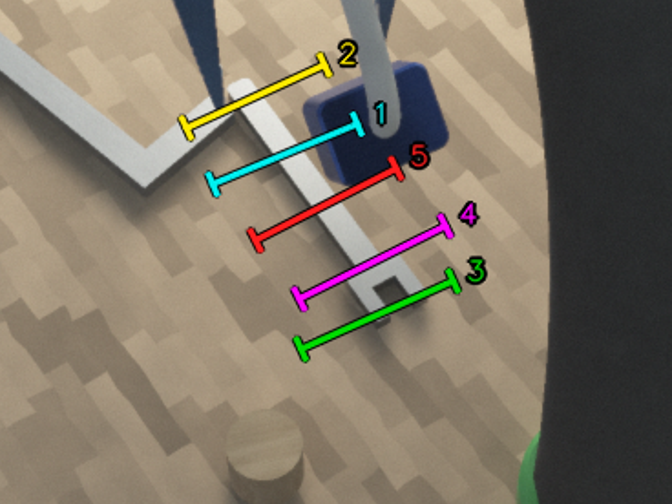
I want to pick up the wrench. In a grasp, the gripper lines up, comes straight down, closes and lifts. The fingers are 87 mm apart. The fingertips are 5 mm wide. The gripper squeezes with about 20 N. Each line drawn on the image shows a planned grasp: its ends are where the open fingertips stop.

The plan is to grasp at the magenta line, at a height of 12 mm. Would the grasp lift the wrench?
No.
